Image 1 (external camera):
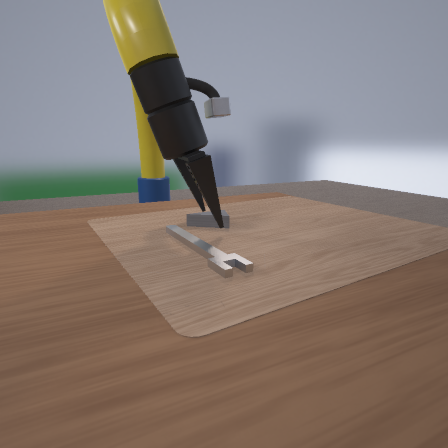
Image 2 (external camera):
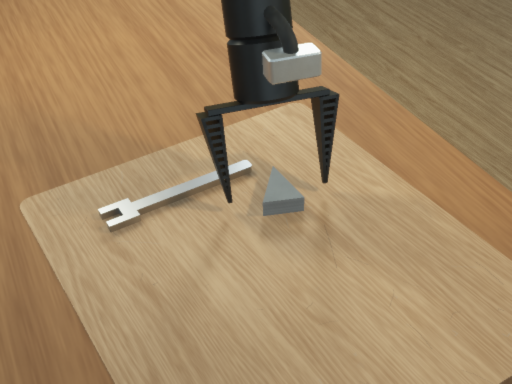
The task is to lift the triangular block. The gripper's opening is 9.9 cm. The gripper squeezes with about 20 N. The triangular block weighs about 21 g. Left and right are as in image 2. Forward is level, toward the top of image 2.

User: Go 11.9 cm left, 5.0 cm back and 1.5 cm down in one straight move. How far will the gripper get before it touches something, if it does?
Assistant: About 3.4 cm
